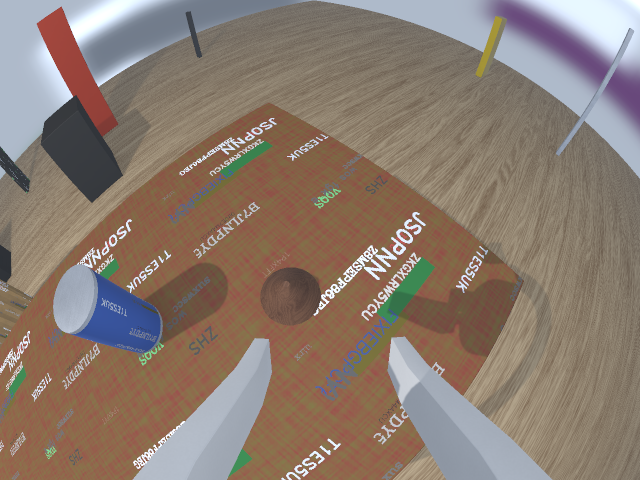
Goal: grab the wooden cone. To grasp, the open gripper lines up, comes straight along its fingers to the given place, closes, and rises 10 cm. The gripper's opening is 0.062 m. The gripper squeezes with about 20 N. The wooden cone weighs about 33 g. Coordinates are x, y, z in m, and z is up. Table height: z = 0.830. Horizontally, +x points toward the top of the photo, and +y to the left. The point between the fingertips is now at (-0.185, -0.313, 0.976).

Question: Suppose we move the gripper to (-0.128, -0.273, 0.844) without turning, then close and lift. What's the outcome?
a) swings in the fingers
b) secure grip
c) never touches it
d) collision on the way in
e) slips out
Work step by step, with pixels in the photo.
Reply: Open fingertips: (258, 308) and (316, 310)
Their height above the table: 0.014 m
Way in: clear.
The fingers overlap it by 0.006 m from their tips.
They meet a corner or a slope.
That's too steep for friction to hold.
Answer: e

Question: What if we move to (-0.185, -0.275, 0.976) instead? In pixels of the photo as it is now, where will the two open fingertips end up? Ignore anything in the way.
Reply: (203, 350) and (316, 357)

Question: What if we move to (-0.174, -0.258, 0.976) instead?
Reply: (179, 327) and (284, 335)

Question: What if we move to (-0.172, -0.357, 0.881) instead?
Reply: (340, 347) and (408, 344)

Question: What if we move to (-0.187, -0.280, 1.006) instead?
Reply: (186, 348) and (328, 358)

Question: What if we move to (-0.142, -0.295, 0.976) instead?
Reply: (244, 277) and (352, 278)

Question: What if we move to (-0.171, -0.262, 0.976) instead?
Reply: (185, 323) and (291, 330)

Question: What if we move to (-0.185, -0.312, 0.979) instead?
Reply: (266, 355) and (388, 354)

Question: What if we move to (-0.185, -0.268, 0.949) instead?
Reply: (210, 353) and (306, 359)
